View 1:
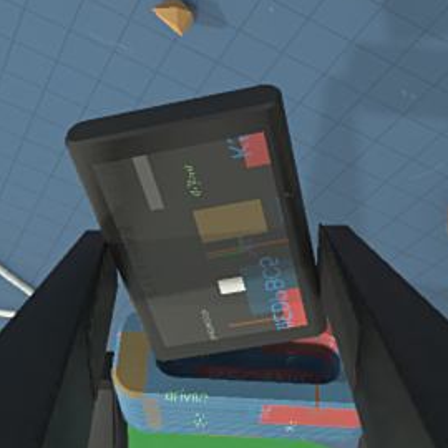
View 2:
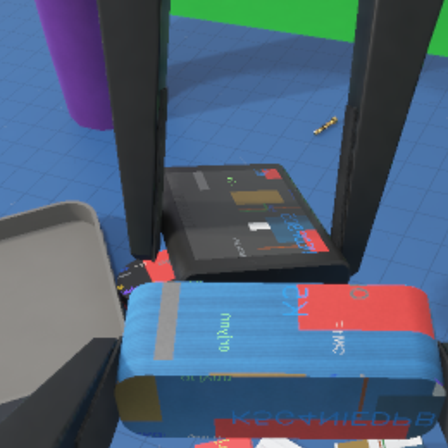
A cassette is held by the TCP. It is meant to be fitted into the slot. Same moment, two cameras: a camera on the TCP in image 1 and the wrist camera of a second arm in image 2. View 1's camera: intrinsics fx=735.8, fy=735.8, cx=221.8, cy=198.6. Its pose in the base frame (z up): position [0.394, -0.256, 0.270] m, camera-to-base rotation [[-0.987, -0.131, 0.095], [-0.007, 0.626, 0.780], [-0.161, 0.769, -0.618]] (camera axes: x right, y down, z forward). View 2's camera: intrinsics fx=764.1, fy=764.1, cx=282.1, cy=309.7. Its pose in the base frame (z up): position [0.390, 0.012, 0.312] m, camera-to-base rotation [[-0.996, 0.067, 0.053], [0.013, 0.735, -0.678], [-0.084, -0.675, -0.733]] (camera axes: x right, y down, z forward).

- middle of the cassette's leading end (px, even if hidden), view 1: (239, 336)
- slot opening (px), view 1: (248, 354)
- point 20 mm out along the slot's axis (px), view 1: (252, 315)
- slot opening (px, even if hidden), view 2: (279, 315)
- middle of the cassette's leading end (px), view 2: (268, 282)
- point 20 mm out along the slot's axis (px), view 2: (278, 249)
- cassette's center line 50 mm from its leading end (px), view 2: (224, 191)
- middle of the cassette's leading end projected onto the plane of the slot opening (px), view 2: (267, 315)
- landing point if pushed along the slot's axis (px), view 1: (238, 354)
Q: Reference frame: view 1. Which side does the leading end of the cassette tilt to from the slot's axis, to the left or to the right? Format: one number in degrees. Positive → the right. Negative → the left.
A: 15
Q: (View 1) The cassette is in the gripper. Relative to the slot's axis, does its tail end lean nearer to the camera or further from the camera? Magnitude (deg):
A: further, 16°
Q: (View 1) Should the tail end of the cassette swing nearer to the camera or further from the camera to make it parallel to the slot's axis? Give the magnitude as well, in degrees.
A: nearer, 16°
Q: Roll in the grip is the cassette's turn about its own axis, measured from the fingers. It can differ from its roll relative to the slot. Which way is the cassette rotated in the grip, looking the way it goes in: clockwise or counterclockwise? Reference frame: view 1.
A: clockwise
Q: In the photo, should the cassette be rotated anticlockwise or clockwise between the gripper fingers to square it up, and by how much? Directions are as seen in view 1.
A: It should be rotated 2° anticlockwise between the fingers.
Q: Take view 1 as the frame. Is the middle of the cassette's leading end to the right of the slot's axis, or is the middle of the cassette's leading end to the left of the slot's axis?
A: left
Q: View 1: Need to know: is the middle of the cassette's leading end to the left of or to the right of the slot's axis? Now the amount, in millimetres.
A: left, 2.4 mm
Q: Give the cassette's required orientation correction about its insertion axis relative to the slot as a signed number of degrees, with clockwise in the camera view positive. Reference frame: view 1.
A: 5°
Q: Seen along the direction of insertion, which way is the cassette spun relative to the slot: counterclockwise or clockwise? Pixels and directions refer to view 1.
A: It's spun counterclockwise.
